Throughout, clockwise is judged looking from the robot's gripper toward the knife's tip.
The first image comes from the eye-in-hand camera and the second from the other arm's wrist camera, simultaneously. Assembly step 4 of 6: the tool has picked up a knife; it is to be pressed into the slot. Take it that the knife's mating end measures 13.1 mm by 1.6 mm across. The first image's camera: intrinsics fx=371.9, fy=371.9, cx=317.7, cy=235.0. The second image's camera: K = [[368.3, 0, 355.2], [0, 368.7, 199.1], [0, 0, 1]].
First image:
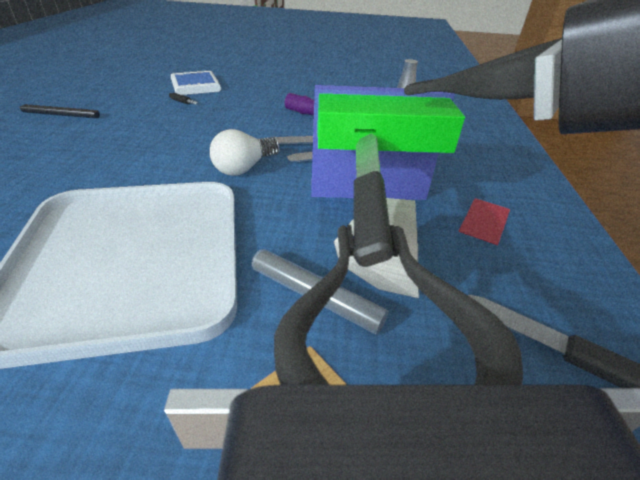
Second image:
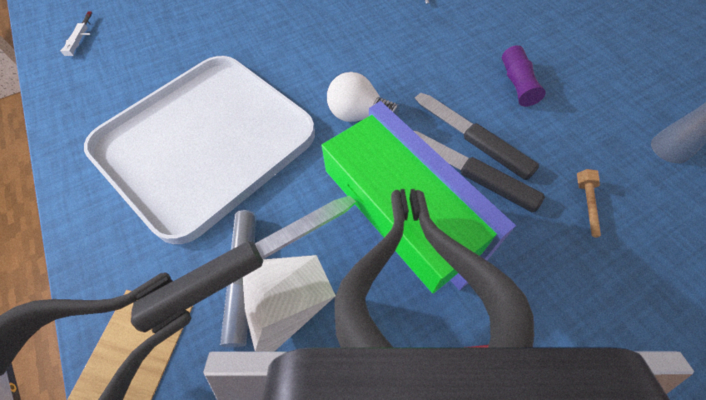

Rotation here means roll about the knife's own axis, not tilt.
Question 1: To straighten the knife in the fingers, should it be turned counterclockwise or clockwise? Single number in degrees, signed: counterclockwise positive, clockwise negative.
-29.9
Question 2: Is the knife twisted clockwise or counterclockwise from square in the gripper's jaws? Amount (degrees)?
Counterclockwise, 29.9°
